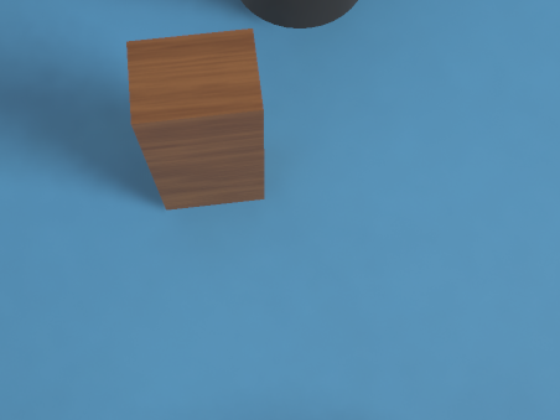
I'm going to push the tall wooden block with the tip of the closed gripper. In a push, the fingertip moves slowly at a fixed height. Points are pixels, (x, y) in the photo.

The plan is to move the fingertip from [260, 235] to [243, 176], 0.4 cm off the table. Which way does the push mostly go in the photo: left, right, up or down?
up

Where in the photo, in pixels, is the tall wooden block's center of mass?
[204, 130]

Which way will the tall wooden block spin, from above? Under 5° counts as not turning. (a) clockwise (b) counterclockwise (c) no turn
b
